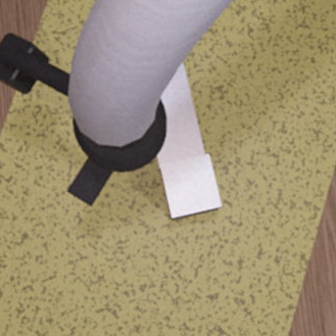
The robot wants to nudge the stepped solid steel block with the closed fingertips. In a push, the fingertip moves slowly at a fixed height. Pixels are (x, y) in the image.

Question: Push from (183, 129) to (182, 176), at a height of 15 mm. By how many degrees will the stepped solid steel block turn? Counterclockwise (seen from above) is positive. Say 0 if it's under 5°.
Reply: 0
